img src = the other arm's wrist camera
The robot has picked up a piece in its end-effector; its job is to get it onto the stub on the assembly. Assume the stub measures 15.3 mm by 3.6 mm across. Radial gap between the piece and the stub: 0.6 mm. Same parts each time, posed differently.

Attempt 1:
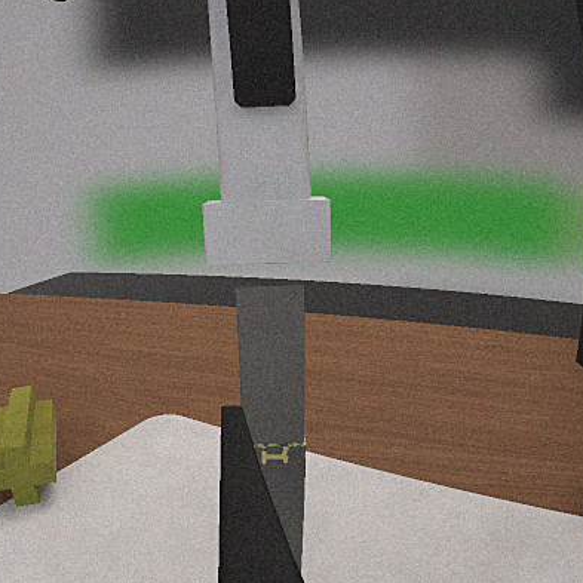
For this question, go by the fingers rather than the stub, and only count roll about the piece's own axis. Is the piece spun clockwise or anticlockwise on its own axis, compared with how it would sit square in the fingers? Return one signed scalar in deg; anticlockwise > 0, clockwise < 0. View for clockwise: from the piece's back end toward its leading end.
0.0
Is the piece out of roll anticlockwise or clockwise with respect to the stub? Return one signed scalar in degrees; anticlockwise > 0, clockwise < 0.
0.0
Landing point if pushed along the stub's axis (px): [269, 284]
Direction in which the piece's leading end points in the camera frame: [0.06, 0.94, 0.34]

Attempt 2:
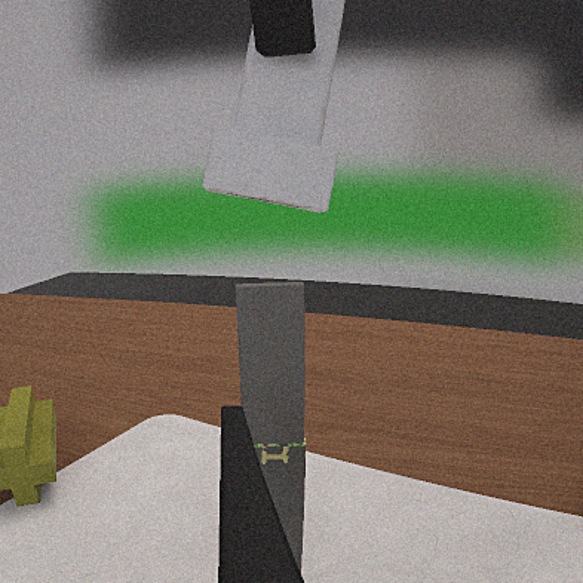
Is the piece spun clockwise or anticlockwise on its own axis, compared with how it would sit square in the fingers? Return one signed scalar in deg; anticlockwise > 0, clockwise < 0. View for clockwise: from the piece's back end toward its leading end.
17.5
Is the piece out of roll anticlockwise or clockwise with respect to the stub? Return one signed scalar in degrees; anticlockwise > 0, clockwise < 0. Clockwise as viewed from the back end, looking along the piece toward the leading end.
0.3
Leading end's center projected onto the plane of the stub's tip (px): [268, 284]
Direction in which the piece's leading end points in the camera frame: [-0.18, 0.95, 0.26]

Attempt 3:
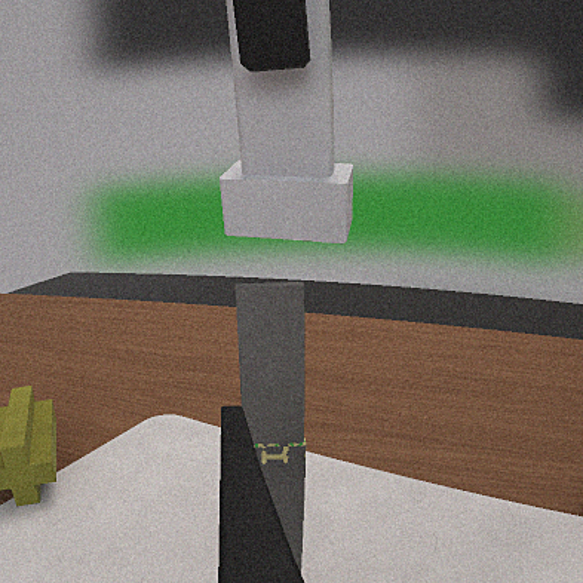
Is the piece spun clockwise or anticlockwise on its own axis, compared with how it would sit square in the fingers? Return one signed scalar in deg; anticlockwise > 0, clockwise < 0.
0.6
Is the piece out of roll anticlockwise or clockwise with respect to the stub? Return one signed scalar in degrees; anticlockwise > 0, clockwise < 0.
-14.9
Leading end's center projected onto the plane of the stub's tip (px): [291, 282]
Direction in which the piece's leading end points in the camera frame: [0.10, 0.80, 0.59]

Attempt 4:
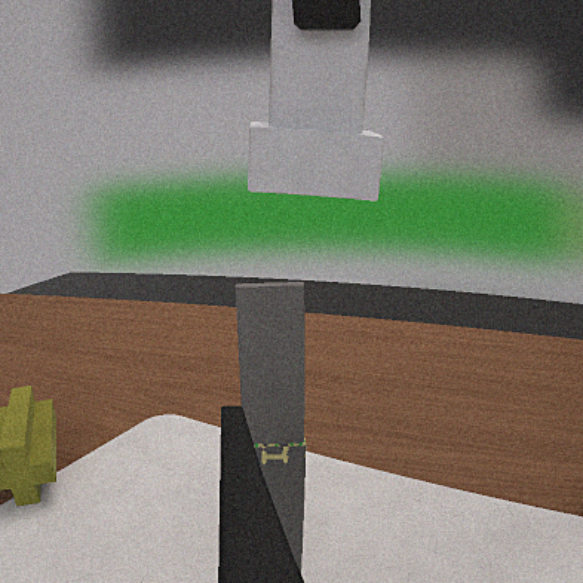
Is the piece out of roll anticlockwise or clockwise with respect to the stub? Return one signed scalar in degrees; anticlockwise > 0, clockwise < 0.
0.0
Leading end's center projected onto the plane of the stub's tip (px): [313, 286]
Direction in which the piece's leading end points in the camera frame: [-0.02, 0.87, 0.50]

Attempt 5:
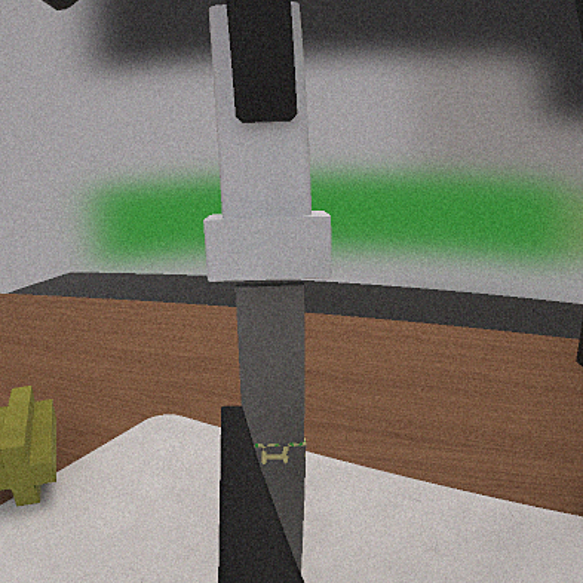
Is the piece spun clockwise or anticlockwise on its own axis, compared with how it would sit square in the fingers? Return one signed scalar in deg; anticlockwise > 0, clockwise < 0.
0.0
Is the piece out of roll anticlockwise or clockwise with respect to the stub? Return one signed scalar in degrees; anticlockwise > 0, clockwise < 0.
0.0
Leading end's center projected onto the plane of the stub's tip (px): [269, 284]
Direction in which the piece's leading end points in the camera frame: [0.06, 0.94, 0.34]
